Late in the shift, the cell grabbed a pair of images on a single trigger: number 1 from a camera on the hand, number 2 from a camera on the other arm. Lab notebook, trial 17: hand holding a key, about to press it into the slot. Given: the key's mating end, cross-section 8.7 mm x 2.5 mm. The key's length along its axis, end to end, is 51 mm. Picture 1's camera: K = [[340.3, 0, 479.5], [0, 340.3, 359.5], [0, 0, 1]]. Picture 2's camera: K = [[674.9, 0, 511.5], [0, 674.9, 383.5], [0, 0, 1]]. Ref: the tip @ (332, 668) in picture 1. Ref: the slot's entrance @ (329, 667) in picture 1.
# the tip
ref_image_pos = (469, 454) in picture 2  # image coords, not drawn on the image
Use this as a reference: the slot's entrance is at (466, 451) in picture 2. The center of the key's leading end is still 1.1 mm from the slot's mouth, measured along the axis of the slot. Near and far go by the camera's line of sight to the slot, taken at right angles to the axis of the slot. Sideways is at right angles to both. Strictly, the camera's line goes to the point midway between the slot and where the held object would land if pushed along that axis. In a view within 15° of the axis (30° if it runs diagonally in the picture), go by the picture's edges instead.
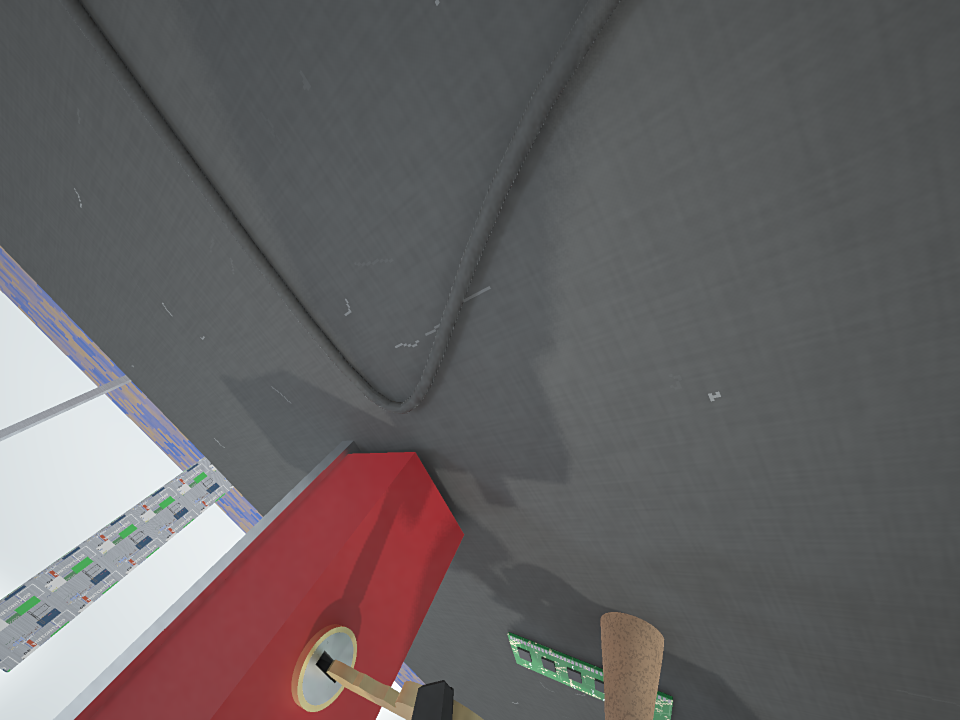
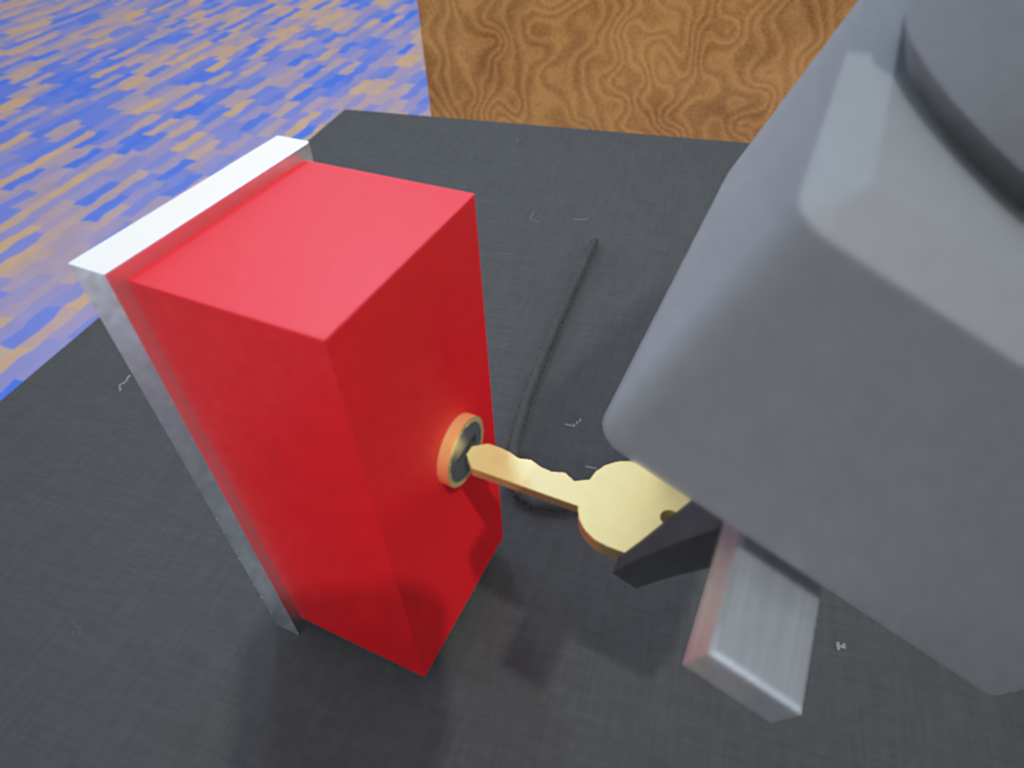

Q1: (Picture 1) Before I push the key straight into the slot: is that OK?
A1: Yes. It's lined up and straight, so push it straight in.
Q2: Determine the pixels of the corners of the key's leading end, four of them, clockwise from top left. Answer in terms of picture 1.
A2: (333, 660), (338, 666), (331, 677), (326, 672)
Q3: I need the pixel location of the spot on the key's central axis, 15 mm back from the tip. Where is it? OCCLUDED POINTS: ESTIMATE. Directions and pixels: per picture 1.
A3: (370, 688)
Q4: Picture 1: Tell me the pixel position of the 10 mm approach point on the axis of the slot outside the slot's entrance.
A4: (353, 679)
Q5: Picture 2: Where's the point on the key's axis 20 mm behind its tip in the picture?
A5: (550, 481)
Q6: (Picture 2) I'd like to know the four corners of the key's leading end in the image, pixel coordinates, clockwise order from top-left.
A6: (471, 446), (472, 453), (467, 461), (466, 454)
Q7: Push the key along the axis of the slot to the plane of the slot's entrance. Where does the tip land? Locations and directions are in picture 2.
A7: (465, 452)
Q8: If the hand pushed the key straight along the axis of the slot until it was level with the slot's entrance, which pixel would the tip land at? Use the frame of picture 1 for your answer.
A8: (330, 667)
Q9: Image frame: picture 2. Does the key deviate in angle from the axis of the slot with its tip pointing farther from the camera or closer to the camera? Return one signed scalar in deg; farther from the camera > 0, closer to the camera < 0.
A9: 0
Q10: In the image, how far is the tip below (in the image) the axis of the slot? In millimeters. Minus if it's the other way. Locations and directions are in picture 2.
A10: 0
